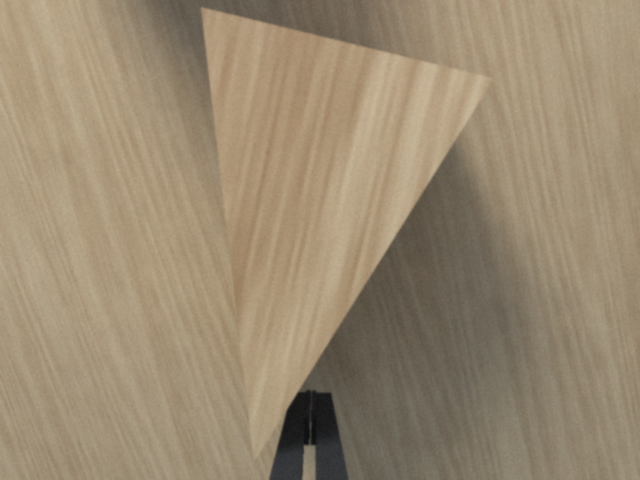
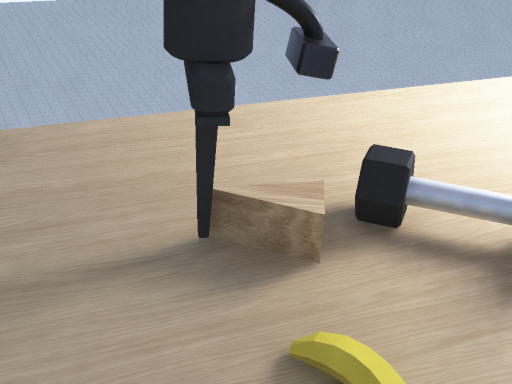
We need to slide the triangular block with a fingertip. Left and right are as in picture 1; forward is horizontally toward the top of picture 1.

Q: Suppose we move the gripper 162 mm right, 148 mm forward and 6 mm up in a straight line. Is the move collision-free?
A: Yes
